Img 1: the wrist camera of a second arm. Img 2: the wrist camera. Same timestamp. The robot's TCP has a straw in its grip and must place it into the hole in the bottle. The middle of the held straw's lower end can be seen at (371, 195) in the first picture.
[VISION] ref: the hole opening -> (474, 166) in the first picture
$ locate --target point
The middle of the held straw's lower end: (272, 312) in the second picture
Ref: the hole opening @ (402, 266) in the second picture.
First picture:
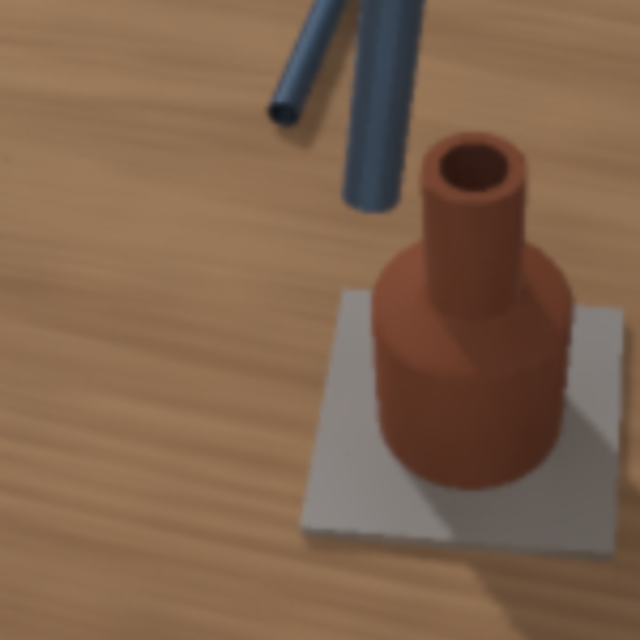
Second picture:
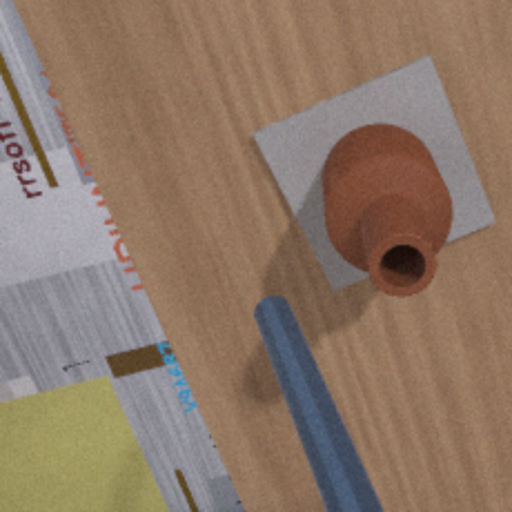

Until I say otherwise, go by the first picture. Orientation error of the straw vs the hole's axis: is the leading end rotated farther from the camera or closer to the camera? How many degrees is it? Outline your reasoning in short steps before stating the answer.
Leading end at (371, 195)
30 mm back along its center line: (391, 19)
If it were straight, that would be at (361, 40)
The difference has a component of 23.8 px farther from the camera
At about 4.66 px/mm, that's 23.8 / 4.66 = 5.1 mm
Its tail end leans asin(5.1 / 30) = 10° that way, so its leading end points closer to the camera
=> closer, 10°

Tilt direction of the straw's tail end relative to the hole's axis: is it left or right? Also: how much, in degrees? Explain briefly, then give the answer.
Leading end at (371, 195)
30 mm back along its center line: (391, 19)
If it were straight, that would be at (361, 40)
The difference has a component of 29.0 px right
At about 7.41 px/mm, that's 29.0 / 7.41 = 3.9 mm
Its tail end leans asin(3.9 / 30) = 7° that way, so its leading end points left
=> right, 7°

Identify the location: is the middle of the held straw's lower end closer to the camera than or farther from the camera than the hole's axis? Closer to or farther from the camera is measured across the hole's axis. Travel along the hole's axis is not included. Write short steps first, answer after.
The first picture: leading end at (371, 195), hole at (474, 166)
The second picture: leading end at (272, 312), hole at (402, 266)
Let g be the gap along the axis, d the offset away from the first picture's camera, and s the offset to the right in the first picture
s ≈ -16.5 mm
In the first picture it looks -4.5 mm out along the axis: 0.71 g + 0.7 d + 0.03 s = -4.5
In the second picture it looks -32.5 mm across the axis (right is positive): 0.96 d + 0.27 s = -32.5
Solving: g = 23.2 mm, d = -29.2 mm
=> closer
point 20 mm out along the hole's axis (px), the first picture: (475, 80)
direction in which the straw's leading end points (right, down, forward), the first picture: [-0.10, 0.73, 0.67]
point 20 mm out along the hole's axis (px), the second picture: (411, 299)
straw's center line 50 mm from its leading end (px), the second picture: (323, 434)
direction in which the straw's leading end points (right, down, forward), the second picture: [-0.34, -0.44, 0.83]
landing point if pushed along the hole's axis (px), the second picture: (275, 271)
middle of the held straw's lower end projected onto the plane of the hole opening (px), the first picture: (377, 296)
